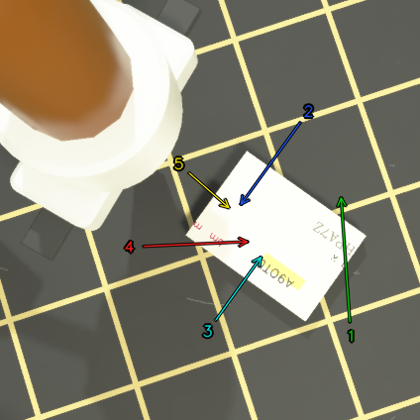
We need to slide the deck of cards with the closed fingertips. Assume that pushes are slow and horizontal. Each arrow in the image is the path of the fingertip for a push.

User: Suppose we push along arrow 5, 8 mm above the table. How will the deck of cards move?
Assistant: It slides along with almost no turn.
